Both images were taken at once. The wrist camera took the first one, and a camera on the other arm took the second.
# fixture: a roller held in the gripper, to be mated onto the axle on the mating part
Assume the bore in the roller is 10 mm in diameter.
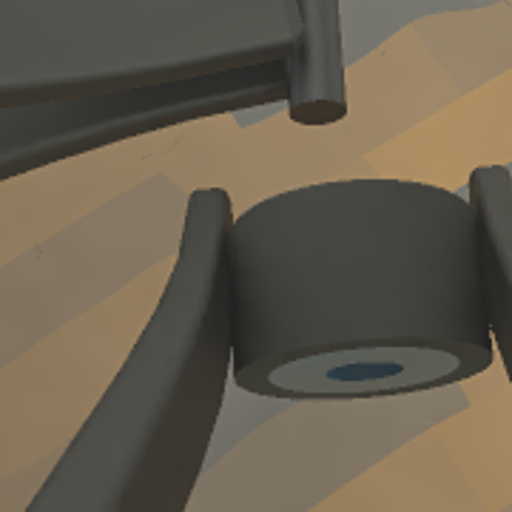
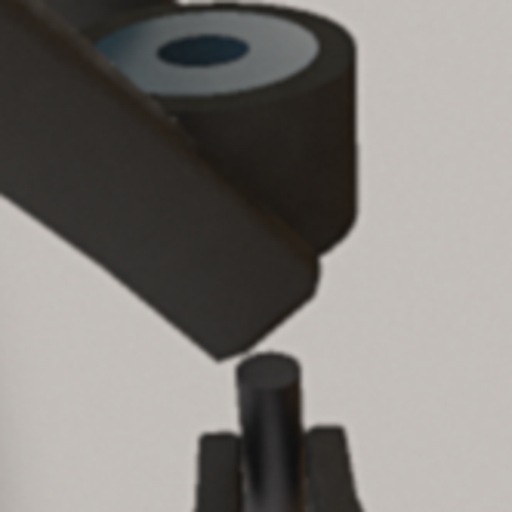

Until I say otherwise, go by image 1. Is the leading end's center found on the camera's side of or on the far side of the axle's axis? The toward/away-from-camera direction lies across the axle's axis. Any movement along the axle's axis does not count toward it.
Camera's side
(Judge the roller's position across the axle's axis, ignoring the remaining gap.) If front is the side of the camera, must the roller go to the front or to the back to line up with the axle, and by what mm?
To the back, 4.7 mm.
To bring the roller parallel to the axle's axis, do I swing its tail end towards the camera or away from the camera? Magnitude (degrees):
0.0°
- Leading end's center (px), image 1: (352, 224)
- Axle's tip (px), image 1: (318, 113)
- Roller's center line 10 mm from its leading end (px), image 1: (358, 296)
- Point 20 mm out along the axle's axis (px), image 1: (327, 245)
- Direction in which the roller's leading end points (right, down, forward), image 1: [-0.08, -0.91, 0.41]
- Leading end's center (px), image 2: (217, 219)
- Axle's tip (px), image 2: (268, 369)
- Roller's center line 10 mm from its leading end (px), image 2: (210, 137)
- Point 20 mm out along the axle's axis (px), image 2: (258, 222)
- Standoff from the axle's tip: 18.9 mm
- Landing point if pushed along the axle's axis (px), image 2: (228, 356)
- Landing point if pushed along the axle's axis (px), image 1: (342, 96)
